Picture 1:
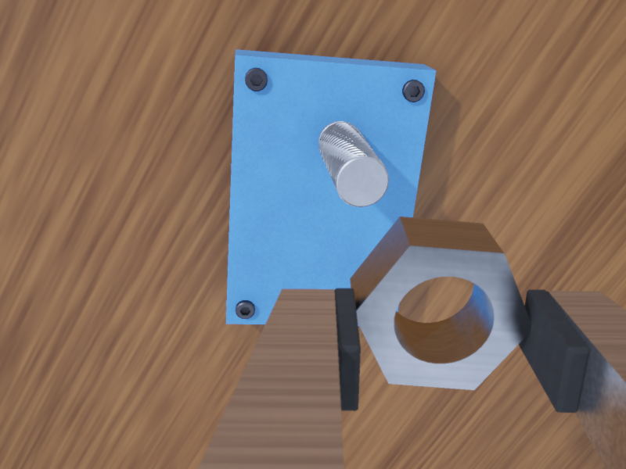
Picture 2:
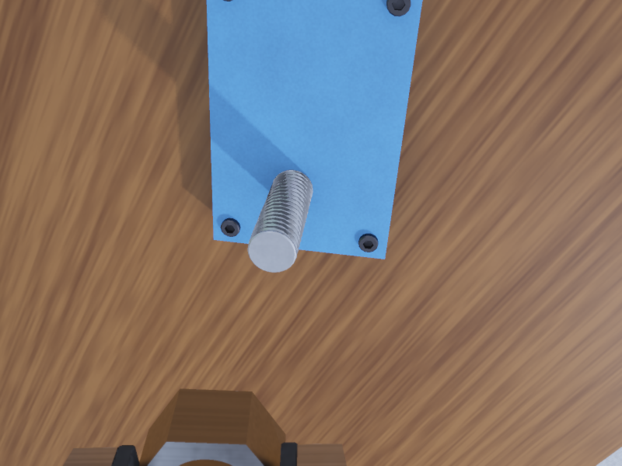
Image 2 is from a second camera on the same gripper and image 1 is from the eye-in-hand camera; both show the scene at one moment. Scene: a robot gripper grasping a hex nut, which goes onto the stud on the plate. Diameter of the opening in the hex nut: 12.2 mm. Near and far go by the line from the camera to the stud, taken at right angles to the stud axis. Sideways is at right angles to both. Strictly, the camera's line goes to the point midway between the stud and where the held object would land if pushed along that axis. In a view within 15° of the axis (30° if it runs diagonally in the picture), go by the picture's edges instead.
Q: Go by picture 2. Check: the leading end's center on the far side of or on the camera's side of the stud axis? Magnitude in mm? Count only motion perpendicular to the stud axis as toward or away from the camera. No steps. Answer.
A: Far side, 2 mm
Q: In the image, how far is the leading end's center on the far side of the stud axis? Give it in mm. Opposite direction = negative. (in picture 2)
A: 2
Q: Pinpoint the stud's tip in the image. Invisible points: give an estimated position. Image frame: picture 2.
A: (271, 252)
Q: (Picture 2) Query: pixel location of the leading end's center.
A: (217, 430)
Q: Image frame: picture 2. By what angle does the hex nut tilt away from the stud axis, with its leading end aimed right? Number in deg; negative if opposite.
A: -7
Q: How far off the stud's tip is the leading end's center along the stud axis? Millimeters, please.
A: 51 mm
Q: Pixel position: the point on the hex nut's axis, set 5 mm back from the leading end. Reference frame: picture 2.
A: (213, 456)
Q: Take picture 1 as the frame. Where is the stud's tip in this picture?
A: (362, 182)
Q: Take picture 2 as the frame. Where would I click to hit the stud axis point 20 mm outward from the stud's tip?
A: (254, 305)
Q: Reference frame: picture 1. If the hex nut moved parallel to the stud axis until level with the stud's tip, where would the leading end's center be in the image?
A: (363, 173)
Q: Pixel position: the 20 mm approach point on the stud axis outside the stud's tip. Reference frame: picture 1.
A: (382, 216)
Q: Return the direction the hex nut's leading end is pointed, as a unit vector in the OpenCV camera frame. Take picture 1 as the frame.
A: [0.00, -0.37, 0.93]
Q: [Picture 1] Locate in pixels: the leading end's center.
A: (429, 284)
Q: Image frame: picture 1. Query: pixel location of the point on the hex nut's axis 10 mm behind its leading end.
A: (443, 320)
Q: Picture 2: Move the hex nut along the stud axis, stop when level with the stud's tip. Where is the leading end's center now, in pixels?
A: (272, 260)
